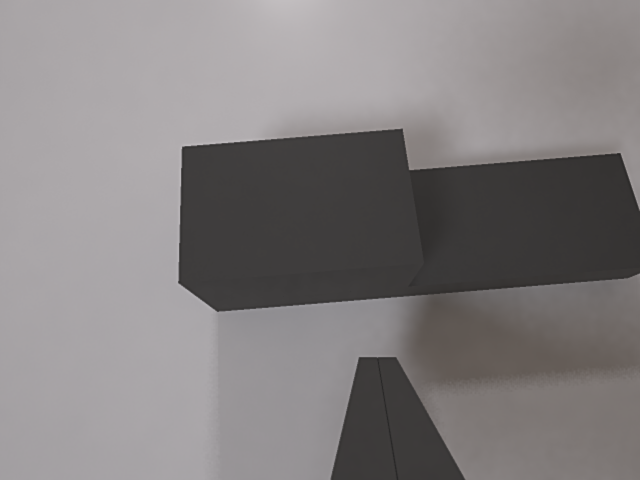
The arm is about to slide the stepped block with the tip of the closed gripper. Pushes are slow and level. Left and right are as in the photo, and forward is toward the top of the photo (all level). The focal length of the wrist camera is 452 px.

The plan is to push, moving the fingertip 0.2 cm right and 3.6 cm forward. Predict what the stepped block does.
It slides along with almost no turn.

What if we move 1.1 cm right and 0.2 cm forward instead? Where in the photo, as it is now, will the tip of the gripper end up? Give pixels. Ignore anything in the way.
[422, 372]

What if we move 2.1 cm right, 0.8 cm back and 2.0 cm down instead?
[450, 415]
